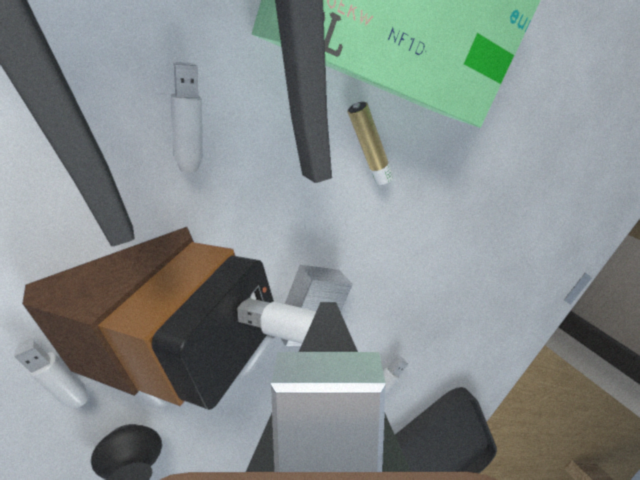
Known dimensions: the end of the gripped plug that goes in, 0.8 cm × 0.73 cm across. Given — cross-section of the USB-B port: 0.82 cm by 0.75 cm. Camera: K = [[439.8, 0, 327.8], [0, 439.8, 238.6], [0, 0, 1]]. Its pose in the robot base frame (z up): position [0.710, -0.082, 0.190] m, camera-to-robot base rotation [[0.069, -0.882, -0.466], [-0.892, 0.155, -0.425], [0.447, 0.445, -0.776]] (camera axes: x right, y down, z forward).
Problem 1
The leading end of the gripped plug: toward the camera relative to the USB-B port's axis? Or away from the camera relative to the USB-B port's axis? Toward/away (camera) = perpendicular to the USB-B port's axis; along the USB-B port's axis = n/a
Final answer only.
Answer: Toward

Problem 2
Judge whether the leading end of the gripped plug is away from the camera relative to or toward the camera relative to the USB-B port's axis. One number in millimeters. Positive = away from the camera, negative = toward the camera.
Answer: -8.3

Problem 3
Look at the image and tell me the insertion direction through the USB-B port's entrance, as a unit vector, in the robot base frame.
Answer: [-0.15, 0.60, -0.78]

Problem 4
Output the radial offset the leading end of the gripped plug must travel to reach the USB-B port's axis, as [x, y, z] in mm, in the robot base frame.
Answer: [-1.1, -7.8, -5.8]

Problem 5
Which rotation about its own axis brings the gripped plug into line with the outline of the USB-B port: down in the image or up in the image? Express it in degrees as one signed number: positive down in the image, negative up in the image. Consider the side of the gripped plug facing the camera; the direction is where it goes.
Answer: 19

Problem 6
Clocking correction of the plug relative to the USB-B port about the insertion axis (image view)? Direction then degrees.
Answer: CCW 19 deg

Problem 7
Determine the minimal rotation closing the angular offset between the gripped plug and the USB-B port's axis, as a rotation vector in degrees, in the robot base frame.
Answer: [1, 0, 0]

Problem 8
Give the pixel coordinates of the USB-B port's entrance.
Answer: [255, 300]

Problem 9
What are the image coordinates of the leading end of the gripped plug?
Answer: [243, 311]

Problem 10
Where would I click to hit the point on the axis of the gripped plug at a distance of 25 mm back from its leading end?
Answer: [298, 324]

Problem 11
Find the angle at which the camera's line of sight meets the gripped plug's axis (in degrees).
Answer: 55 degrees

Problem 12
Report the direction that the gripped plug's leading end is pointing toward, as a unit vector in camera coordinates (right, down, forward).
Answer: [-0.89, -0.13, 0.44]

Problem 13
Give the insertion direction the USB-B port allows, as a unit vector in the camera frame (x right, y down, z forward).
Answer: [-0.90, -0.12, 0.42]

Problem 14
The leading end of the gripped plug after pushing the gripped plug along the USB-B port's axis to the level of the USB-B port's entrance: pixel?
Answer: [241, 310]

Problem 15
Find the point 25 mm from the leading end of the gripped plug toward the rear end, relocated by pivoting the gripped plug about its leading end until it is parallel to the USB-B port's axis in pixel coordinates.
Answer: [299, 324]
